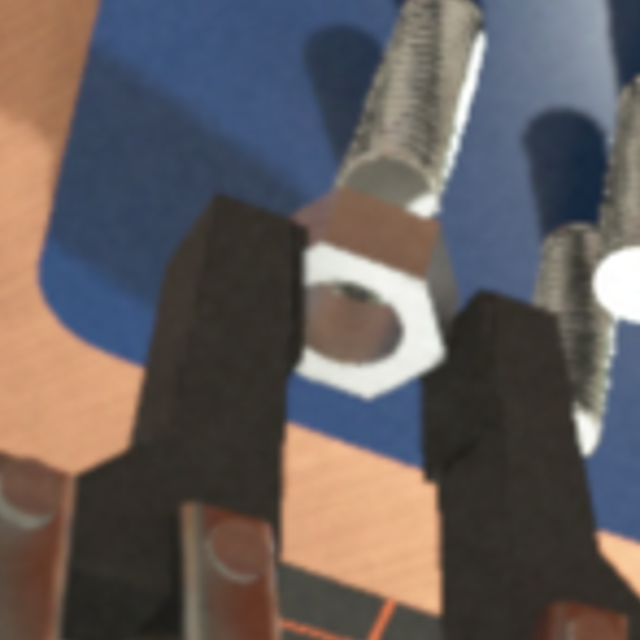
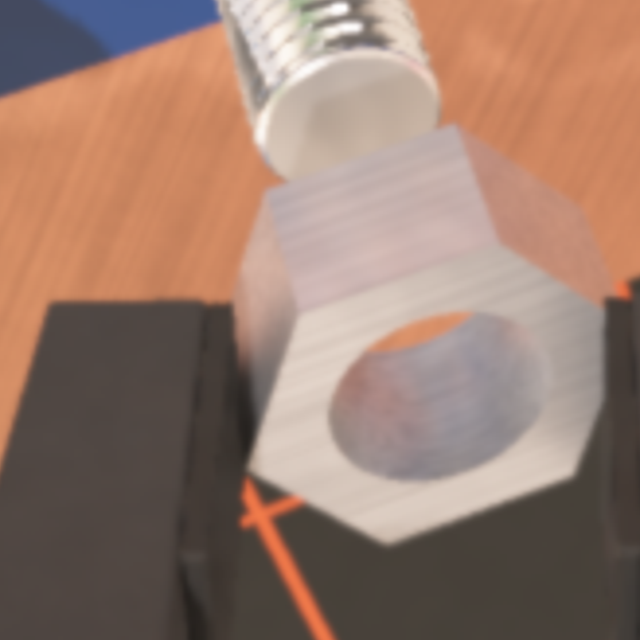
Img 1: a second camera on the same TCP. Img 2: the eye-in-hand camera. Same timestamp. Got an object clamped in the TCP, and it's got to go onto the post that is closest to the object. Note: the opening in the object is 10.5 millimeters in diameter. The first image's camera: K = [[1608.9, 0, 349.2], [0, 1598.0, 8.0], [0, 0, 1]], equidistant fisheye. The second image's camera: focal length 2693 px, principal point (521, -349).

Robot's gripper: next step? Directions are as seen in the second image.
It's lined up and straight, so slide it straight on.
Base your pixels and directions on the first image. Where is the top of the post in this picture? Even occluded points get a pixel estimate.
(389, 193)
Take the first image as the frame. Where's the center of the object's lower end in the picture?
(366, 261)
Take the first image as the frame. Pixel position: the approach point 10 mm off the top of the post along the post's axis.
(368, 259)
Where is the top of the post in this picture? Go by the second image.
(351, 126)
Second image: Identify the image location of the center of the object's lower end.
(399, 269)
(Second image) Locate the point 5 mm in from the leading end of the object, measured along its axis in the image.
(423, 343)
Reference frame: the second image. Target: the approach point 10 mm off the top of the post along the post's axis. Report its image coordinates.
(394, 260)
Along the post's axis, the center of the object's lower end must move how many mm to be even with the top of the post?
11 mm
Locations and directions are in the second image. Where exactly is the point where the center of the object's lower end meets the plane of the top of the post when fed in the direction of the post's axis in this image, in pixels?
(354, 127)
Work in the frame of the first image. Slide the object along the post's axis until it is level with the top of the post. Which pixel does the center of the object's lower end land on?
(388, 192)
